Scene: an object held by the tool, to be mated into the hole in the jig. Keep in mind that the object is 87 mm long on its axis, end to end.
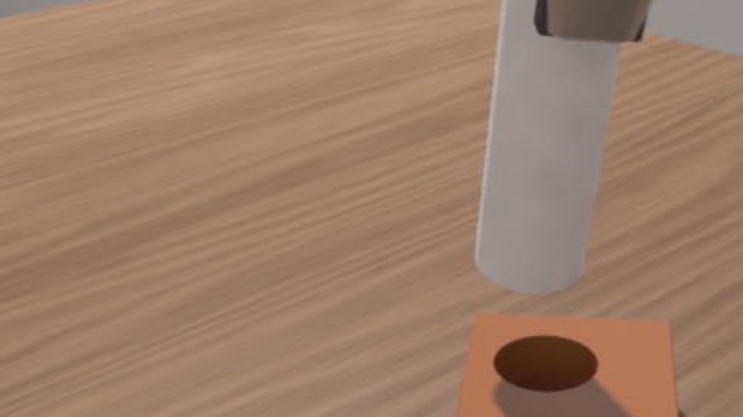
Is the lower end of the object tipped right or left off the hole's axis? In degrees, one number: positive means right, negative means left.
-6

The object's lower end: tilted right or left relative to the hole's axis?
left

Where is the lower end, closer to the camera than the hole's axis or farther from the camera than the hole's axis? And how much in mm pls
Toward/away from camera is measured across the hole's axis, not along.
closer, 0.4 mm

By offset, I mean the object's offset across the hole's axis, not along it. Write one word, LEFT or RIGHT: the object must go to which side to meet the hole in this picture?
RIGHT

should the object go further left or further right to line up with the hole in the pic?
further right

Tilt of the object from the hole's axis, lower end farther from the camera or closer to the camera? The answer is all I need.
farther

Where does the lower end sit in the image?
[528, 260]

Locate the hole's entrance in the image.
[545, 362]

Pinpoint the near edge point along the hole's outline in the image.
[545, 391]

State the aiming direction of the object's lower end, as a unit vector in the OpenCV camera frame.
[-0.11, 0.82, 0.56]

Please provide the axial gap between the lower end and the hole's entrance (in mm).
23.8 mm

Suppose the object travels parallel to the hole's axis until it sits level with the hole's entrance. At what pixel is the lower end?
[527, 363]

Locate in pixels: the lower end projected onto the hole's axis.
[548, 260]
